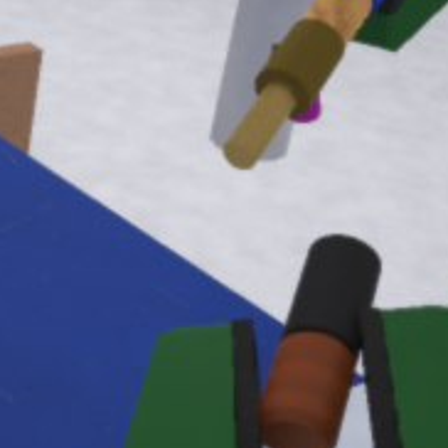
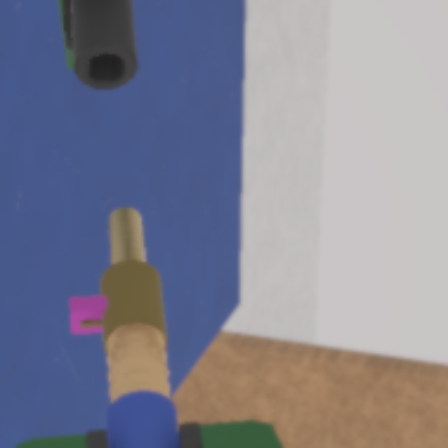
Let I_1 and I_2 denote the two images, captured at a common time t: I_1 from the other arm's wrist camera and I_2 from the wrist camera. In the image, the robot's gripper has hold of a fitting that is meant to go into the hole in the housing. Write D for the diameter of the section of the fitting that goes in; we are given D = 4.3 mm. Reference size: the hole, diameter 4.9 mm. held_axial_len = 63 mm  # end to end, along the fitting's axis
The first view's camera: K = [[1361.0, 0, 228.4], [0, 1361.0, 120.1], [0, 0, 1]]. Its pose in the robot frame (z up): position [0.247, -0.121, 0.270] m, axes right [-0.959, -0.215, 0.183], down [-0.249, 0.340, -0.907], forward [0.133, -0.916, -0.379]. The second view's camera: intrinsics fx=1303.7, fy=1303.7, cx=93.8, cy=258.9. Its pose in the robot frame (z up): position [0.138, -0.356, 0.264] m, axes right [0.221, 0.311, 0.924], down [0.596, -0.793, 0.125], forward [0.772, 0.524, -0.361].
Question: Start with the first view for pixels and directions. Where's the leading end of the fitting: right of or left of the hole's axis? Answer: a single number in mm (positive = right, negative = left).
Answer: -14.8

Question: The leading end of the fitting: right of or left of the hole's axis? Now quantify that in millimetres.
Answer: 14.8 mm left

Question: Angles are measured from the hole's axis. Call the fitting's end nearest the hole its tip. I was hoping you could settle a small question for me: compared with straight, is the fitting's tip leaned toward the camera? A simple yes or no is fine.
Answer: No

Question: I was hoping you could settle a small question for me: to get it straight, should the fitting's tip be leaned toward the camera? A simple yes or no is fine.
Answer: Yes

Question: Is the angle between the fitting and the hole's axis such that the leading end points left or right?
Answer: Left
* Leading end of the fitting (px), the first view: [238, 156]
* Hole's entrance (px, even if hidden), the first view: [345, 258]
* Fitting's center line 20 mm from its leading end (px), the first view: [308, 55]
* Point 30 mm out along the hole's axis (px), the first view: [395, 82]
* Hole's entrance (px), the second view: [106, 69]
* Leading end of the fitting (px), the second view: [124, 219]
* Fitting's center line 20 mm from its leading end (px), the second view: [134, 327]
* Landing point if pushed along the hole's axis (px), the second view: [119, 150]
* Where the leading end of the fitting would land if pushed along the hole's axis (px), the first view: [209, 230]
